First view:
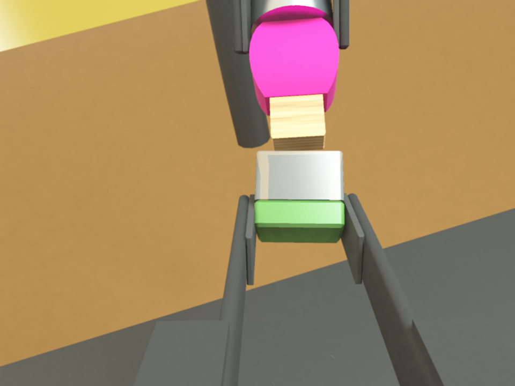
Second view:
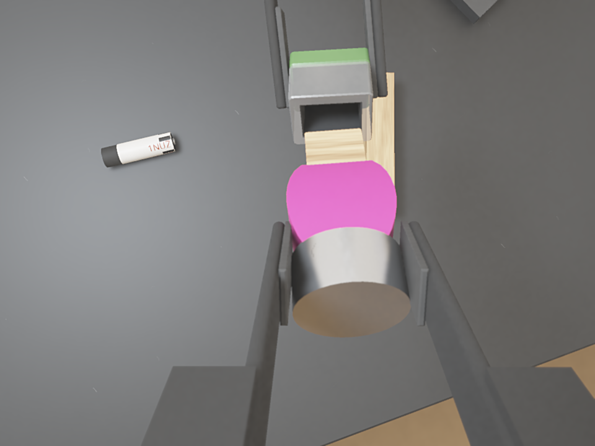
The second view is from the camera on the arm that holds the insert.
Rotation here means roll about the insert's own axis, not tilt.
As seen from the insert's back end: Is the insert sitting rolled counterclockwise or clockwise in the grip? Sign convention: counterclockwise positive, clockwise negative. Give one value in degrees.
2.3

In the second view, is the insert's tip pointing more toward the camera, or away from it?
Away

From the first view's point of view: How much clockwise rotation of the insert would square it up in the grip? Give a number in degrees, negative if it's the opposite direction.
-2.3
